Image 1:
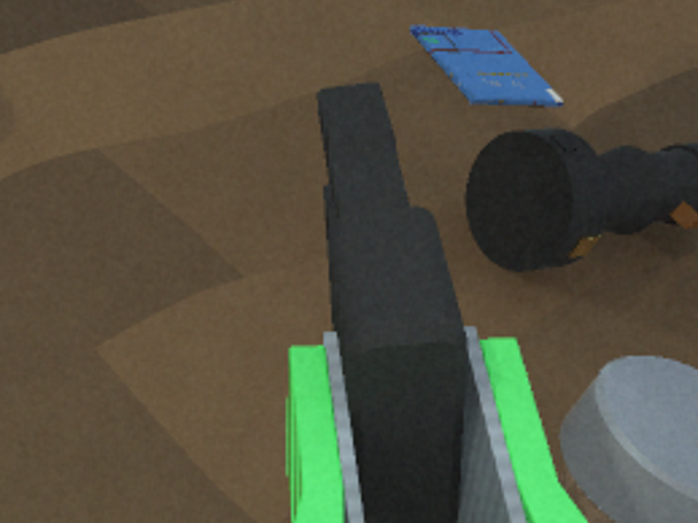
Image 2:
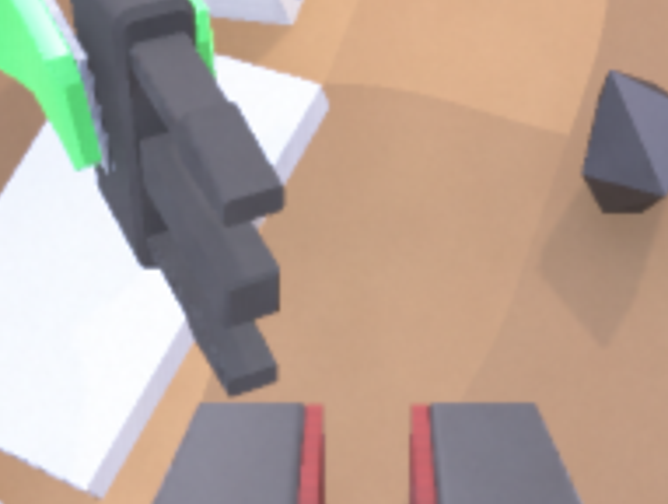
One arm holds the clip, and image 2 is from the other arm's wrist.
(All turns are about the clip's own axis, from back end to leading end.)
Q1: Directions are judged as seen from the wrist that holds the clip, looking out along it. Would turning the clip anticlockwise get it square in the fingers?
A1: No

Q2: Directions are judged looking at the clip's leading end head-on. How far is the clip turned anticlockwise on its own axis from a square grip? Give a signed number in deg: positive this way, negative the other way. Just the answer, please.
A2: -5

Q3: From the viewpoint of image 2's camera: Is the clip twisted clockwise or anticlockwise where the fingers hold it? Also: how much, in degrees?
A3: Clockwise, 5°
